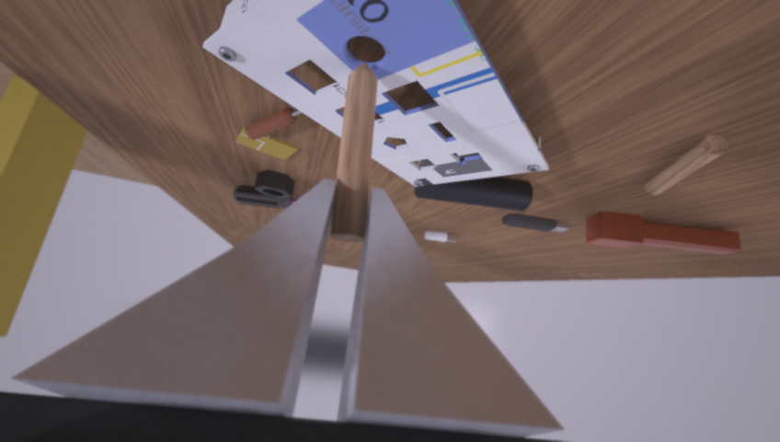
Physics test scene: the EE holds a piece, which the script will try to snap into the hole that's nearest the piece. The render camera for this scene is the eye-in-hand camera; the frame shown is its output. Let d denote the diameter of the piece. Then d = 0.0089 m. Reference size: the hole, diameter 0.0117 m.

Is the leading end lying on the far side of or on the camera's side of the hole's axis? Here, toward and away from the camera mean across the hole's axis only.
far side
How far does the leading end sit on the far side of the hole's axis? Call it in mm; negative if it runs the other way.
3.8
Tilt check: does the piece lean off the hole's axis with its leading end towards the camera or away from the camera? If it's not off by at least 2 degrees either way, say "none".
away
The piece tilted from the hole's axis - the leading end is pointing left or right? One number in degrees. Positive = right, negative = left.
-4
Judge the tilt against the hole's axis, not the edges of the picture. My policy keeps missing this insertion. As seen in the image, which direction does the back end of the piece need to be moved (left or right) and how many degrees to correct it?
Left, 4 degrees
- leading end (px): (364, 65)
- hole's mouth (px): (365, 53)
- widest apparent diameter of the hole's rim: 40 px
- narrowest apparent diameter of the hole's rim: 28 px
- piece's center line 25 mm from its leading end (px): (357, 139)
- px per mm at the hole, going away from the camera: 2.4
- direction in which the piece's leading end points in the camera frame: [0.06, -0.96, 0.28]
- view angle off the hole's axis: 50 degrees
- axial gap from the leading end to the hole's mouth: 1.1 mm
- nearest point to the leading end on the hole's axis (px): (364, 57)
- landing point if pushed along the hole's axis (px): (364, 62)
